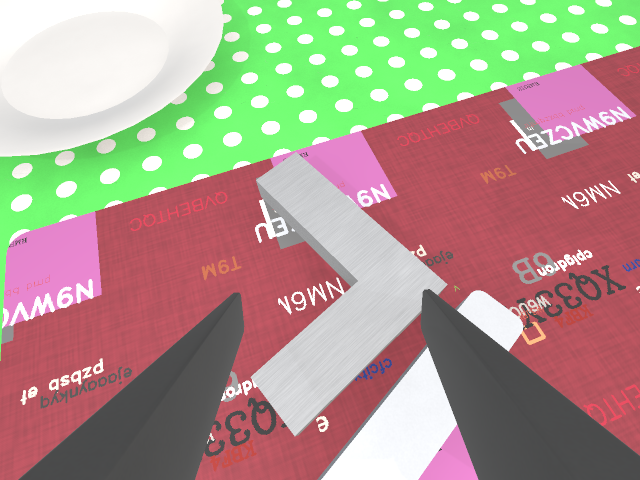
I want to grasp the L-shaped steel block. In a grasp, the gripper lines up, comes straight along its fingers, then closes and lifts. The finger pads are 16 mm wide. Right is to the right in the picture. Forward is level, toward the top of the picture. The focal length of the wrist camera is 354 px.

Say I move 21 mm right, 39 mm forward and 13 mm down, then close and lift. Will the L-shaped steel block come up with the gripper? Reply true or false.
false
